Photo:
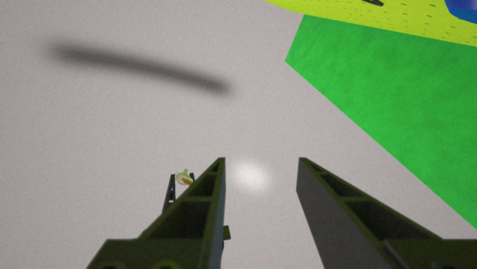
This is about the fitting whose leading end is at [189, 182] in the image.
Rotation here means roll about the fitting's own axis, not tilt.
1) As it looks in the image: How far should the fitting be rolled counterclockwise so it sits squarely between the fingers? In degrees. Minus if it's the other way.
27
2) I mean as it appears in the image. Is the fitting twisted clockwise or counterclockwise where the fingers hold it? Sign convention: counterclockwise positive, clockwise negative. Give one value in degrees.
-27
